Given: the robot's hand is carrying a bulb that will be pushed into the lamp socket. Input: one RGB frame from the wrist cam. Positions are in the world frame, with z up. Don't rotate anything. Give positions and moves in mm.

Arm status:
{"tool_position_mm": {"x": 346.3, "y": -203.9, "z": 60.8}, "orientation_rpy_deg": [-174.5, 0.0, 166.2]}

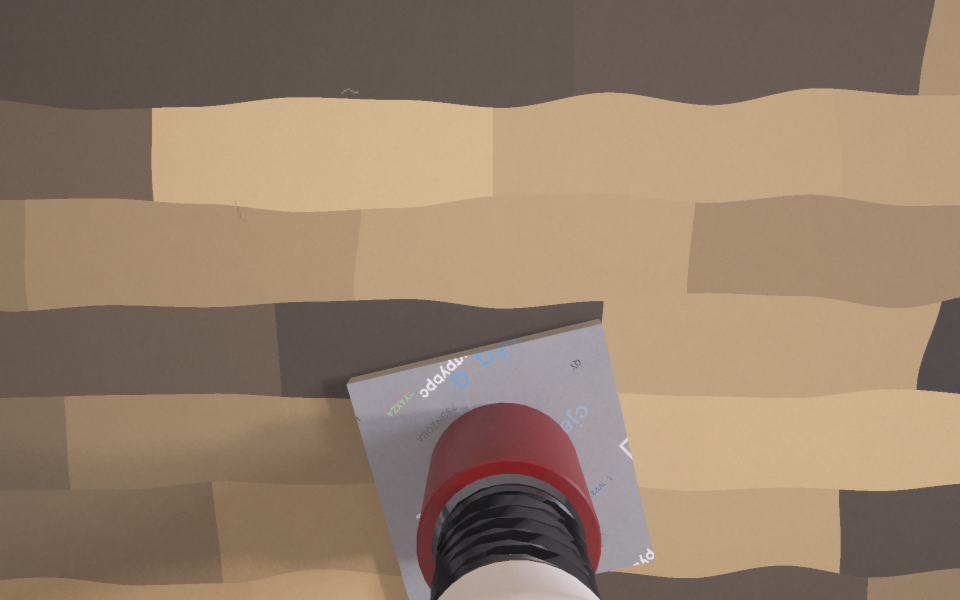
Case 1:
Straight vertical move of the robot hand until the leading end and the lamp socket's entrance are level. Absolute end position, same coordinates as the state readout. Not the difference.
{"x": 346.3, "y": -203.9, "z": 59.7}

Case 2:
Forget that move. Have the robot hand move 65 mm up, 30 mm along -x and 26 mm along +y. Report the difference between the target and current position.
{"x": -30.0, "y": 26.0, "z": 65.0}

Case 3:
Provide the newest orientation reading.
[-174.5, 0.0, 166.2]
